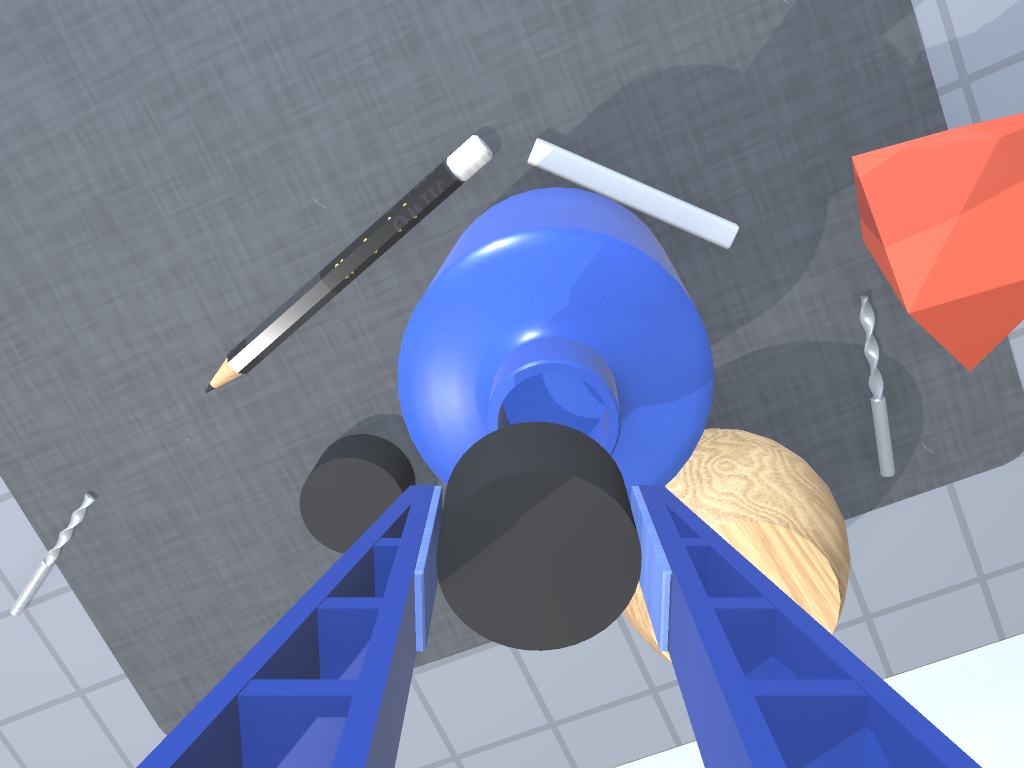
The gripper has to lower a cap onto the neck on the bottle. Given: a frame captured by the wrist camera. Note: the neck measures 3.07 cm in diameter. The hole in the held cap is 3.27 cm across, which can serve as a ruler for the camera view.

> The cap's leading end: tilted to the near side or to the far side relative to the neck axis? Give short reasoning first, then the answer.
Leading end at (535, 505)
20 mm back along its center line: (538, 557)
If it were straight, that would be at (532, 553)
The difference has a component of 3.1 px to the far side
At about 4.98 px/mm, that's 3.1 / 4.98 = 0.6 mm
Its tail end leans asin(0.6 / 20) = 2° that way, so its leading end points to the near side
Final answer: Near side
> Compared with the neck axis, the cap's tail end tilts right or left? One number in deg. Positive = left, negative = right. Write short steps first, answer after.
Leading end at (535, 505)
20 mm back along its center line: (538, 557)
If it were straight, that would be at (532, 553)
The difference has a component of 6.1 px right
At about 5.58 px/mm, that's 6.1 / 5.58 = 1.1 mm
Its tail end leans asin(1.1 / 20) = 3° that way, so its leading end points left
Final answer: -3
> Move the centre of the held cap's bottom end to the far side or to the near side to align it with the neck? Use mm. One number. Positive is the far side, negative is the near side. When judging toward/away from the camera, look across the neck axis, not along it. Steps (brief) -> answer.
Leading end at (535, 505), neck at (552, 425)
Gap along the axis ≈ 28.6 mm
Pushed straight on, it lands at (539, 451)
Its miss has a component of 26.6 px to the far side
Scale that way ≈ 4.11 px/mm
Offset = 26.6 / 4.11 = 6.5 mm
Final answer: -6.5
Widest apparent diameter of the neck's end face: 130 px
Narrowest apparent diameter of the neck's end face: 121 px
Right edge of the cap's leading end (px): (626, 508)
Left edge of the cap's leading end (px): (444, 502)
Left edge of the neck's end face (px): (487, 421)
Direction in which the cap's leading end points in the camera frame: [0.00, -0.34, 0.94]
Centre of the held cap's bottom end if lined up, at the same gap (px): (551, 476)
